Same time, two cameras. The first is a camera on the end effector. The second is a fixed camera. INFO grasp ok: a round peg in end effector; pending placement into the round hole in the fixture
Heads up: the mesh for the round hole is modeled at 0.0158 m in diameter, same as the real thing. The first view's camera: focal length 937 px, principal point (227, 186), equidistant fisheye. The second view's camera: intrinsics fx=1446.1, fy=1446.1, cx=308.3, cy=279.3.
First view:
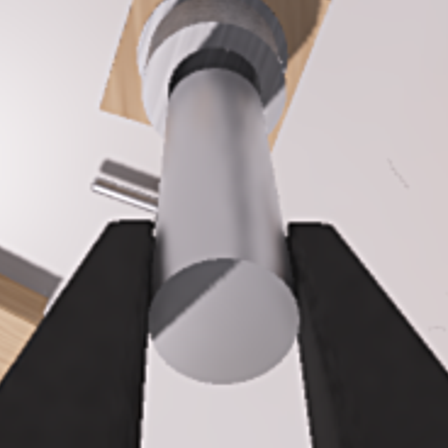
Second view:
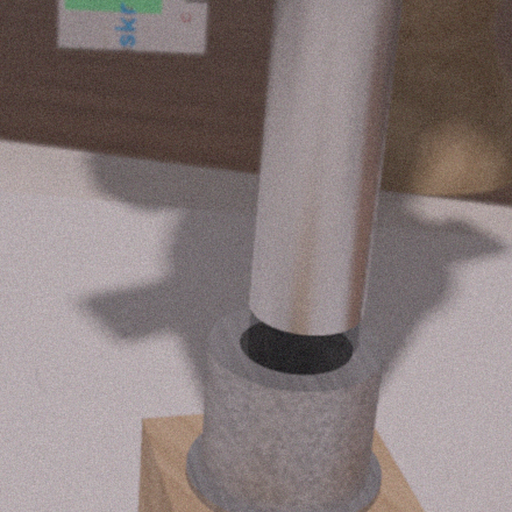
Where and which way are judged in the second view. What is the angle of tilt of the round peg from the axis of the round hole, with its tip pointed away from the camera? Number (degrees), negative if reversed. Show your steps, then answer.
Tip at (306, 306)
30 mm back along its center line: (328, 97)
If it were straight, that would be at (328, 97)
The difference has a component of 0.0 px towards the camera
At about 2.7 px/mm, that's 0.0 / 2.7 = 0.0 mm
Its back end leans asin(0.0 / 30) = 0° that way
=> 0

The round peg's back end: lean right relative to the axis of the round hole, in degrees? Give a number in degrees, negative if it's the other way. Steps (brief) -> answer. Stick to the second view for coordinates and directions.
Tip at (306, 306)
30 mm back along its center line: (328, 97)
If it were straight, that would be at (328, 97)
The difference has a component of 0.0 px right
At about 7.94 px/mm, that's 0.0 / 7.94 = 0.0 mm
Its back end leans asin(0.0 / 30) = 0° that way
=> 0

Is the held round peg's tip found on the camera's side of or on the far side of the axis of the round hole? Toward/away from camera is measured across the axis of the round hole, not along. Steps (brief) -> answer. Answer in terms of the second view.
The second view: tip at (306, 306), round hole at (296, 345)
The first view: tip at (214, 114), round hole at (214, 92)
Let g be the gap along the axis, d the offset away from the second view's camera, and s the offset to the right in the second view
s ≈ 0.9 mm
In the second view it looks 5.4 mm out along the axis: 0.87 g + 0.49 d = 5.4
In the first view it looks 3.6 mm out along the axis: 0.33 g - 0.72 d + 0.61 s = 3.6
Solving: g = 6.8 mm, d = -1.1 mm
=> Camera's side

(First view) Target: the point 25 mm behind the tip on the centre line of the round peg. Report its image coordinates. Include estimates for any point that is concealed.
(217, 177)

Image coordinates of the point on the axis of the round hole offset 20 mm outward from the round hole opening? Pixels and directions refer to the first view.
(216, 135)

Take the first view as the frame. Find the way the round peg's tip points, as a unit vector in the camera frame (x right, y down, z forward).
[-0.03, -0.42, 0.91]

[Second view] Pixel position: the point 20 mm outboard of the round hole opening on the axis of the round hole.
(309, 214)

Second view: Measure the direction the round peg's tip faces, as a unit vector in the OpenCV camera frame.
[-0.09, 0.89, 0.45]

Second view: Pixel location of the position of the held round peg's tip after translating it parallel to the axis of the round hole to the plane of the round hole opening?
(302, 350)

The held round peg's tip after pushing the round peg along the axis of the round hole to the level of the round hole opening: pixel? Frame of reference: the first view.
(214, 100)

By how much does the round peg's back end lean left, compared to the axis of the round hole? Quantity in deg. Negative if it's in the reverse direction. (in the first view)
0
